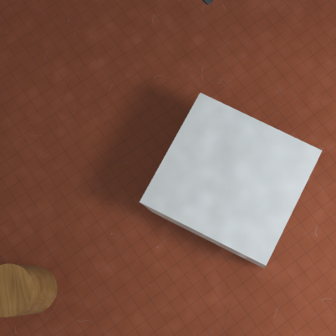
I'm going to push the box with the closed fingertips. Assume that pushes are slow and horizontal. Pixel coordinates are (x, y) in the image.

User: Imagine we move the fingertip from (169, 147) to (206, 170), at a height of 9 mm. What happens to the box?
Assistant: It slides along with almost no turn.
